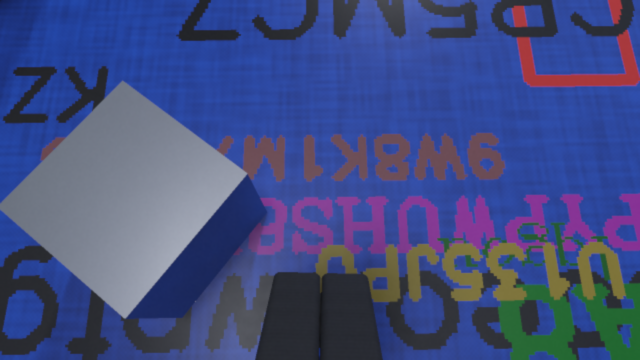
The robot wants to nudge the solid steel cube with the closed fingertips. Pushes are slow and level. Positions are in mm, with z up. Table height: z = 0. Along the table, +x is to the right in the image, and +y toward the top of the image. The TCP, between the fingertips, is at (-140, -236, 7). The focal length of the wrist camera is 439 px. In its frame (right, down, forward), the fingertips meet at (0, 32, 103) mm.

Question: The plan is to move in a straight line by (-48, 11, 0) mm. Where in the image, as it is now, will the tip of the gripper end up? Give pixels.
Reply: (120, 268)

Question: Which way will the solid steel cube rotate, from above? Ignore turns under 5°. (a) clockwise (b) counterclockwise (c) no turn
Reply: a
